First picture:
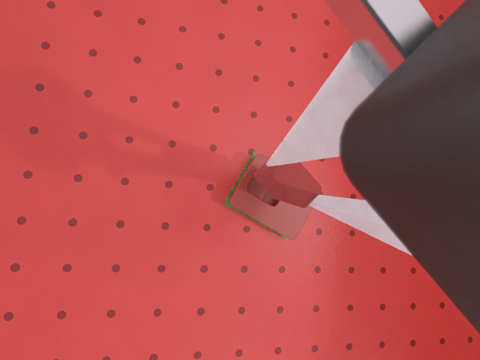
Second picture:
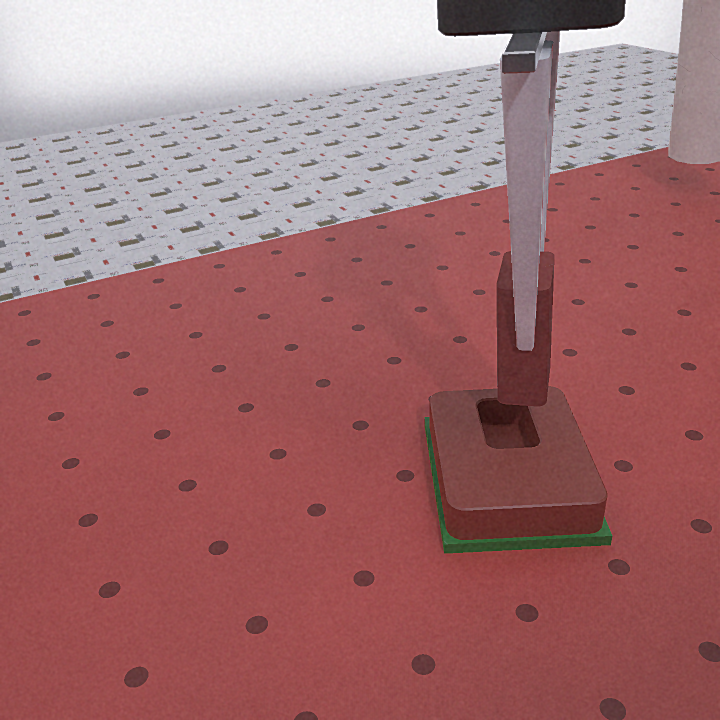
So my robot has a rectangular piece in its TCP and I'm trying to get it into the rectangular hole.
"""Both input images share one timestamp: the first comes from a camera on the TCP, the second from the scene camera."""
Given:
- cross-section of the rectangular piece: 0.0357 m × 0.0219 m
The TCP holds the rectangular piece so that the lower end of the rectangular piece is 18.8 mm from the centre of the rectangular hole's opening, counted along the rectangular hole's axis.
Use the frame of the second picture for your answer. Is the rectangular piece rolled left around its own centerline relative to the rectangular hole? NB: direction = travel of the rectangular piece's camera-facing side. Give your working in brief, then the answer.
Across its tip, its midline runs from [500, 380] to [548, 383]
Matched to the rectangular hole, that would run from [500, 384] to [548, 379]
So it's rolled about 16° left
Answer: yes

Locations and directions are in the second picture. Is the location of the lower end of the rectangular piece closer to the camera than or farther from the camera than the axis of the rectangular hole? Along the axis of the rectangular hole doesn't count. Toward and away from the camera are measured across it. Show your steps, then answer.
The second picture: tip at [524, 382], rectangular hole at [507, 421]
The first picture: tip at [271, 180], rectangular hole at [266, 189]
Let g be the gap along the axis, d the offset away from the second picture's camera, and s the offset to the right in the second picture
s ≈ 6.4 mm
In the second picture it looks 18.8 mm out along the axis: 0.81 g + 0.59 d - 0.01 s = 18.8
In the first picture it looks 5.6 mm out along the axis: 0.3 g - 0.69 d + 0.66 s = 5.6
Solving: g = 18.8 mm, d = 6.2 mm
Answer: farther

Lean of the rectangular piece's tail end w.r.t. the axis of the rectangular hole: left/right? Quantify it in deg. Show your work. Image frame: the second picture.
Tip at [524, 382]
10 mm back along its center line: [524, 364]
If it were straight, that would be at [525, 364]
The difference has a component of 1.2 px left
At about 2.23 px/mm, that's 1.2 / 2.23 = 0.5 mm
Its tail end leans asin(0.5 / 10) = 3° that way, so its tip points right
Answer: left, 3°
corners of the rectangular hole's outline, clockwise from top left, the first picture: [256, 171], [285, 188], [275, 207], [245, 190]
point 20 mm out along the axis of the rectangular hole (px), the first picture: [272, 189]
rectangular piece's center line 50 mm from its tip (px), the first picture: [292, 181]
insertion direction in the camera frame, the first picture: [-0.15, 0.06, 0.99]
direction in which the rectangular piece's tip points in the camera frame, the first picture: [-0.14, -0.01, 0.99]
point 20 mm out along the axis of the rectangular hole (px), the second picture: [510, 386]
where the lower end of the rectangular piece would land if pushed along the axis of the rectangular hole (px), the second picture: [521, 415]
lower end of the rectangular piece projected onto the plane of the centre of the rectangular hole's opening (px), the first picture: [266, 181]
